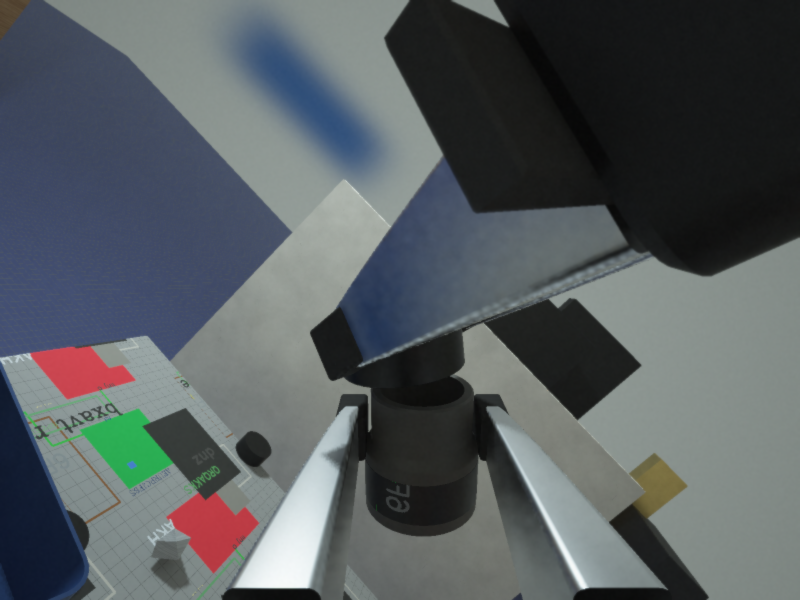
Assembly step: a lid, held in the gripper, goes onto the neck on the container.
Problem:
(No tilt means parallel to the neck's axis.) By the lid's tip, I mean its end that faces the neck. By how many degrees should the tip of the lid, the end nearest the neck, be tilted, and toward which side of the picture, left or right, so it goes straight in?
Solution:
6.6° to the left
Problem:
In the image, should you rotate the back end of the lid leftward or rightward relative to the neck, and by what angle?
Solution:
Rightward, 6.6°
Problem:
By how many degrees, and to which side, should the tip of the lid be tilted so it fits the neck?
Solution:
6.6° to the left
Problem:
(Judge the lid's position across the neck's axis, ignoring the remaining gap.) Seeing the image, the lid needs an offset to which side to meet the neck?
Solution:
The right
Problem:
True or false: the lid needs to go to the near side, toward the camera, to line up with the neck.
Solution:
False
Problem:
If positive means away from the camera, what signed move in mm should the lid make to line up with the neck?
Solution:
+3.0 mm
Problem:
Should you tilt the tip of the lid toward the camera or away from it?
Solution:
away
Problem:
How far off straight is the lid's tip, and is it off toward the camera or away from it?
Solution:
3.4°, toward the camera
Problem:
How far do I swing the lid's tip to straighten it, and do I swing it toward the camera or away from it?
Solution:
3.4°, away from the camera
